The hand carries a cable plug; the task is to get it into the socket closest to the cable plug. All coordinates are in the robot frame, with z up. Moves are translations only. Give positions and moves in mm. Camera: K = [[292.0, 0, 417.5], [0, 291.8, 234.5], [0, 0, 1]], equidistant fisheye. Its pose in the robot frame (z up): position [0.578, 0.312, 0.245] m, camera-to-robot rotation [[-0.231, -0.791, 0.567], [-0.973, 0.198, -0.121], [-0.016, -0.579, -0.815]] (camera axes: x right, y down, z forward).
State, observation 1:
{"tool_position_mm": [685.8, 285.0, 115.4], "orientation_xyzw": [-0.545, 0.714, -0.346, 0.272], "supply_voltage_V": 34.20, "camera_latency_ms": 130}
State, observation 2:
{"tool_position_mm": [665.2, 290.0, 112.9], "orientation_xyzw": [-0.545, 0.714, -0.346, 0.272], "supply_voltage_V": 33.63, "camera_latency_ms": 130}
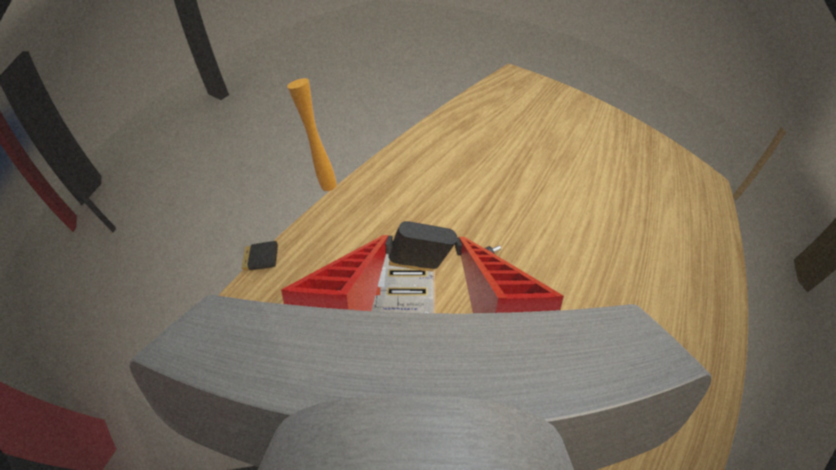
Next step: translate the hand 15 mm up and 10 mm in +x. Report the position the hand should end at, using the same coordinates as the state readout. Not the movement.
[675.2, 290.0, 127.9]
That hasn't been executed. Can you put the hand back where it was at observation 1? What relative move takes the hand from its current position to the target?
[20.6, -5.0, 2.5]
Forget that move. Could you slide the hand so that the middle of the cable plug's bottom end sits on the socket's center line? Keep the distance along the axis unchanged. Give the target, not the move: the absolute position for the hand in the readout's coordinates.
[668.5, 294.0, 112.9]
